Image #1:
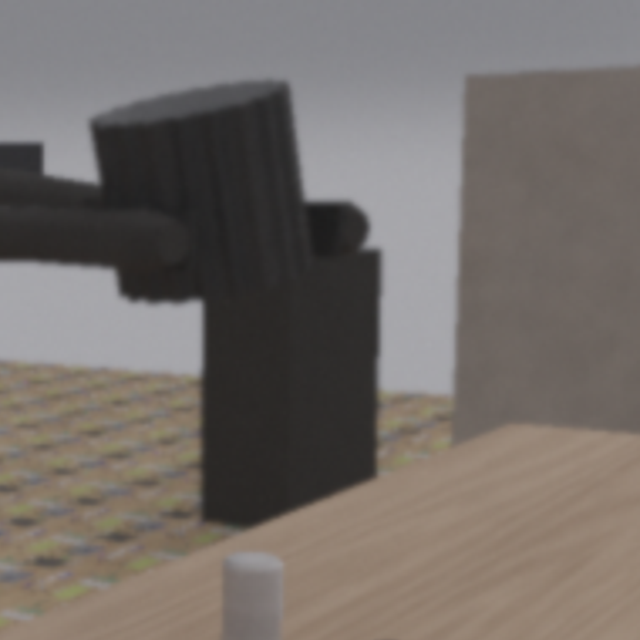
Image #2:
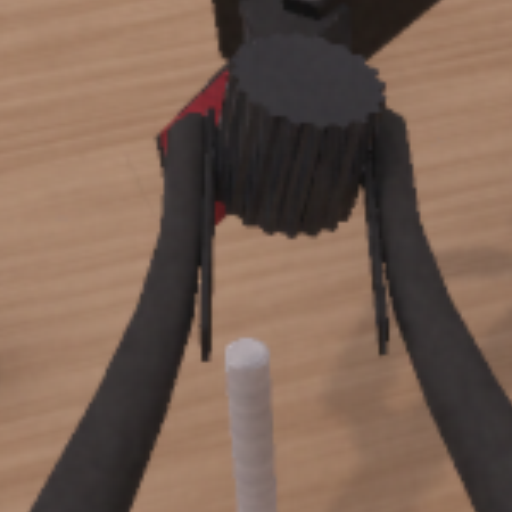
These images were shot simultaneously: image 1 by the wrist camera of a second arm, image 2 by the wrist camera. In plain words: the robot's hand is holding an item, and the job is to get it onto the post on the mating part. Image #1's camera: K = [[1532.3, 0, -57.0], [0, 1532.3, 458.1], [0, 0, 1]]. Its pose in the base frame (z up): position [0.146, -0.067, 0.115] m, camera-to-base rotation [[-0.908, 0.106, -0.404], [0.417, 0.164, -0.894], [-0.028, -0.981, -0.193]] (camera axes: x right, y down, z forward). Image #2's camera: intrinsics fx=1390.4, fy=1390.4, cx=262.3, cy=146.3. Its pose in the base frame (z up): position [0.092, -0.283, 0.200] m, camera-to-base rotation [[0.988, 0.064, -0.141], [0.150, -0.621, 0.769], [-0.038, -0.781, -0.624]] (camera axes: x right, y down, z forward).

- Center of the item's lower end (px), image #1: (214, 276)
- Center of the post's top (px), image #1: (252, 558)
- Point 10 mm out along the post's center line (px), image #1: (253, 445)
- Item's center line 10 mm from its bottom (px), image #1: (195, 155)
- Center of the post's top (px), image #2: (246, 351)
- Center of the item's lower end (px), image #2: (281, 187)
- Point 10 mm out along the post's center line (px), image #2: (242, 290)
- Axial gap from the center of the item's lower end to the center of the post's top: 0.0249 m
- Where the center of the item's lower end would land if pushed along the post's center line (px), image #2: (288, 349)
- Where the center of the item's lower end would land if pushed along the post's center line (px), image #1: (212, 567)
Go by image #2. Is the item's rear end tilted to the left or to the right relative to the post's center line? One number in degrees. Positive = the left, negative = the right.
-13
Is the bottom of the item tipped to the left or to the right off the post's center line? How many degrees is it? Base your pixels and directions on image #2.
13° left
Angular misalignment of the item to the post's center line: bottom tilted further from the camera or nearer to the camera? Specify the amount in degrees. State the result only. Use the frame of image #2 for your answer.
0°
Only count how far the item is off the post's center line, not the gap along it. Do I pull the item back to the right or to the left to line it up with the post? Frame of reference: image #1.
right
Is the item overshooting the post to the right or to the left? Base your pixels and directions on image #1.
left
